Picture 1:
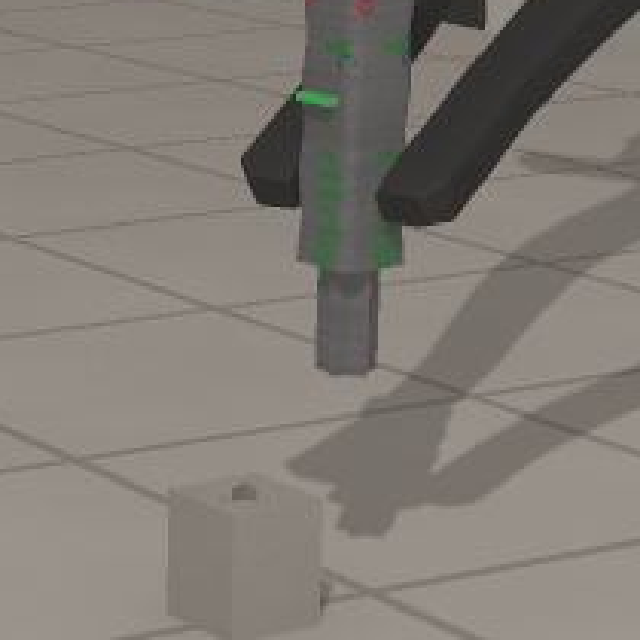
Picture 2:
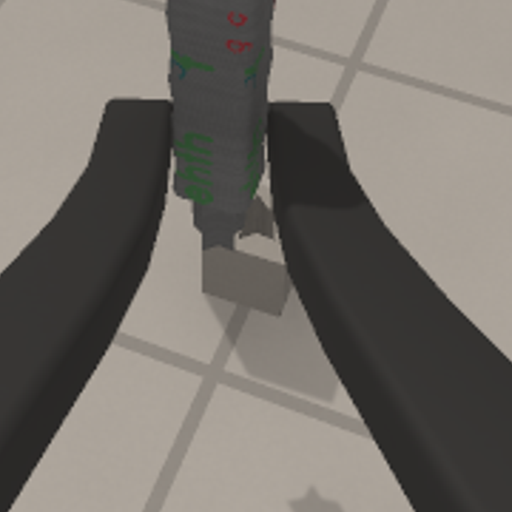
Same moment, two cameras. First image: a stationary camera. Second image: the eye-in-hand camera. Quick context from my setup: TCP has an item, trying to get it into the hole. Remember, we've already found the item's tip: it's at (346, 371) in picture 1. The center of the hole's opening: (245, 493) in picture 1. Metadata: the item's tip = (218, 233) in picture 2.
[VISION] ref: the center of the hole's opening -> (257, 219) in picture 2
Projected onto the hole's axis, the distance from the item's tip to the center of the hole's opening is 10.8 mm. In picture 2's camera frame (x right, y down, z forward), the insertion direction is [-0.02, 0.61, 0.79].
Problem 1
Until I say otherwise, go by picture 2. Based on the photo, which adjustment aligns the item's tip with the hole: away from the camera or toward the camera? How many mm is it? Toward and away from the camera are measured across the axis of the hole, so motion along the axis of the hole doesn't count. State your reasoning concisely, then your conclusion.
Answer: Picture 2: bottom at (218, 233), hole at (257, 219)
Picture 1: bottom at (346, 371), hole at (245, 493)
Let g be the gap along the axis, d the offset away from picture 2's camera, and s the offset to the right in picture 2
s ≈ -4.5 mm
In picture 2 it looks -1.9 mm out along the axis: 0.57 g + 0.82 d + 0.02 s = -1.9
In picture 1 it looks 11.8 mm out along the axis: 0.96 g - 0.23 d + 0.16 s = 11.8
Solving: g = 10.7 mm, d = -9.7 mm
=> 9.7 mm away
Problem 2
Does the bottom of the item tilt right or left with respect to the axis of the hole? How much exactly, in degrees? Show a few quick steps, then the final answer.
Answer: Bottom at (218, 233)
30 mm back along its center line: (221, 48)
If it were straight, that would be at (221, 48)
The difference has a component of 0.0 px left
At about 10.99 px/mm, that's 0.0 / 10.99 = 0.0 mm
Its back end leans asin(0.0 / 30) = 0° that way
=> 0°
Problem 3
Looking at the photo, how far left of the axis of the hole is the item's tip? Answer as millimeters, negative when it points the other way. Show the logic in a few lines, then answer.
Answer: Bottom at (218, 233), hole at (257, 219)
Gap along the axis ≈ 10.8 mm
Pushed straight in, it lands at (218, 284)
Its miss has a component of 36.8 px left
Scale that way ≈ 8.2 px/mm
Offset = 36.8 / 8.2 = 4.5 mm
=> 4.5
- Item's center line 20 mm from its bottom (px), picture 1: (353, 163)
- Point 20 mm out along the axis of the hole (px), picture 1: (250, 287)
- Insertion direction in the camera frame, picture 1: [0.01, 0.95, 0.32]
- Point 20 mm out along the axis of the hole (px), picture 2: (263, 116)
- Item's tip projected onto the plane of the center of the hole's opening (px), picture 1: (342, 480)
